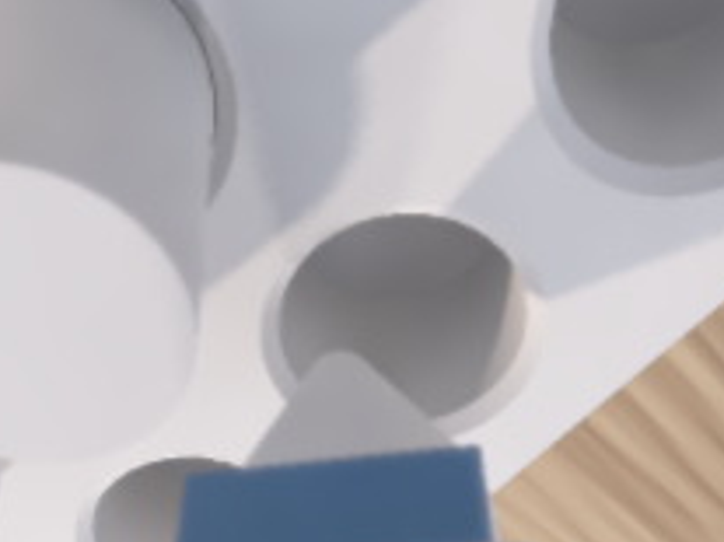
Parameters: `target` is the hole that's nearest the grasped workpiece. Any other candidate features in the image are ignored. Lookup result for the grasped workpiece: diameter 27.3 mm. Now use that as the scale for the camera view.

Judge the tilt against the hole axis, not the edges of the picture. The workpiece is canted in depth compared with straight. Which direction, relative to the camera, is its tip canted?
Away from the camera
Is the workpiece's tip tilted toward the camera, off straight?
No.
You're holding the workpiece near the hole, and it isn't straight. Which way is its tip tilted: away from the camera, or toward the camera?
away
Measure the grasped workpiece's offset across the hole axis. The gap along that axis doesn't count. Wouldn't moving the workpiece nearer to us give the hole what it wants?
Yes
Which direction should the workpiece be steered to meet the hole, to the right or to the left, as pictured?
It should be steered to the right.
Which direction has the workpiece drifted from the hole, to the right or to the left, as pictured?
It has drifted to the left.
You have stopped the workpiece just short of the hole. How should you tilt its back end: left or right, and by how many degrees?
Left, 2°
